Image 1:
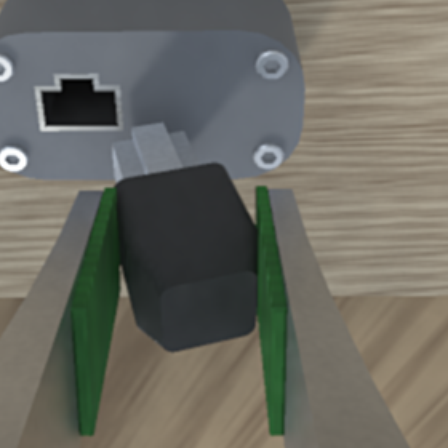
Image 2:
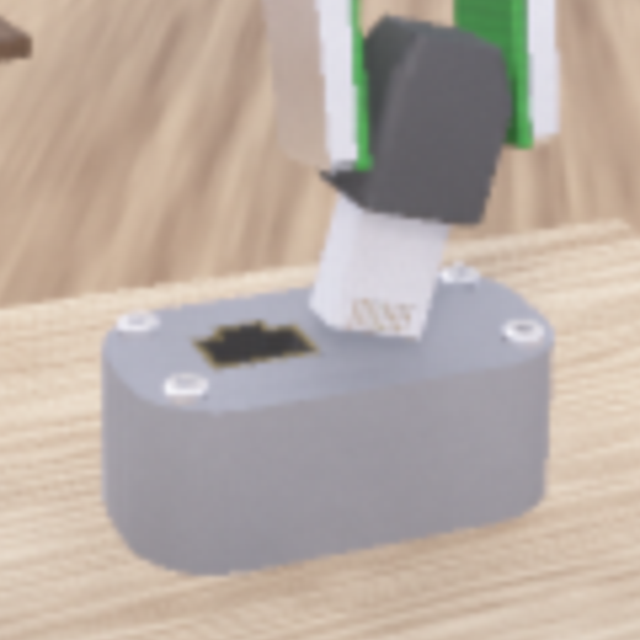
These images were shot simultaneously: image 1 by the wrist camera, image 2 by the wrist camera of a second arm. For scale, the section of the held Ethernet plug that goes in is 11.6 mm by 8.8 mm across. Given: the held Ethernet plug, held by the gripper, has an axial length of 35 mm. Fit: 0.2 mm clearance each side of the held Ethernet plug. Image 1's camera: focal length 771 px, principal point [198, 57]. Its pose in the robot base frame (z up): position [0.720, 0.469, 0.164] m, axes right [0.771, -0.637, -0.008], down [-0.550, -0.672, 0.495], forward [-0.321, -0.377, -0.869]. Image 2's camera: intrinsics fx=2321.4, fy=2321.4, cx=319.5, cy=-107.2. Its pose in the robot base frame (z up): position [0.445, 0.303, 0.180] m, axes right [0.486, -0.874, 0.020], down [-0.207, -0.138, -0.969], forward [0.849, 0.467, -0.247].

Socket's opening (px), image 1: [79, 108]
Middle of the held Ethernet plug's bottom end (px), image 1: [148, 153]
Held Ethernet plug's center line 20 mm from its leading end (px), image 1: [179, 232]
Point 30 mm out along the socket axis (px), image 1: [46, 239]
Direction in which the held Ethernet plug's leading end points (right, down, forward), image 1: [-0.26, -0.43, 0.86]
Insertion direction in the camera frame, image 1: [0.01, -0.50, 0.87]
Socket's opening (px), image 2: [255, 346]
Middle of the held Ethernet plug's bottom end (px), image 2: [364, 323]
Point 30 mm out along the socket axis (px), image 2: [259, 104]
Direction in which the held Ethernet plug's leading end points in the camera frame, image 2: [-0.25, 0.96, 0.10]
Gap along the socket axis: 3.9 mm
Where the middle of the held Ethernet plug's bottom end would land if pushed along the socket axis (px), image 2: [363, 354]
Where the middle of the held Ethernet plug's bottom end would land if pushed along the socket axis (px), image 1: [150, 139]

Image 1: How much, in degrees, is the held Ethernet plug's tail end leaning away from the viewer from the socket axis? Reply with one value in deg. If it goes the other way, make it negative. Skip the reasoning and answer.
-6.0

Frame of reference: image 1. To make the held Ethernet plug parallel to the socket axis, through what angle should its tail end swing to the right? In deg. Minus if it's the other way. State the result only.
-14.8

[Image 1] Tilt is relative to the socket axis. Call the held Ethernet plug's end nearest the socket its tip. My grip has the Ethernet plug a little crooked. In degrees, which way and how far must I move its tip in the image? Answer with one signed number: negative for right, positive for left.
-14.8°

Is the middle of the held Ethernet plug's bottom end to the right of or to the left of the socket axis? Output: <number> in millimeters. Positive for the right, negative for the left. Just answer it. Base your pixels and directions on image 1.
12.1

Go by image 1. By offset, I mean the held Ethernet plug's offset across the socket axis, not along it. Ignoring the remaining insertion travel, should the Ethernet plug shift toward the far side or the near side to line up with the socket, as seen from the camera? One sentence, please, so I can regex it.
It should shift toward the near side.

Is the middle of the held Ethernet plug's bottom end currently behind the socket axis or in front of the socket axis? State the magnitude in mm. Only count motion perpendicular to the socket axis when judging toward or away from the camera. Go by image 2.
1.4 mm in front
